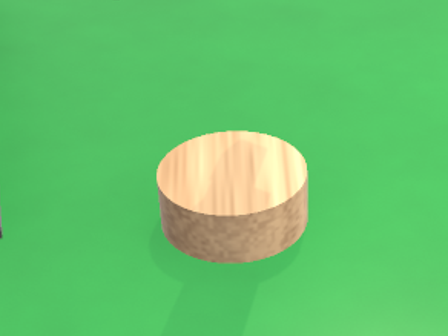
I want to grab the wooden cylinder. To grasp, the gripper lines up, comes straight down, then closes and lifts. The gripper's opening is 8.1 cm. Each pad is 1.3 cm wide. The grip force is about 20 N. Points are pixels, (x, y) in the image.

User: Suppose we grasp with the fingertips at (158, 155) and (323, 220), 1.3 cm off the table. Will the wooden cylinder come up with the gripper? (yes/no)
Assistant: yes
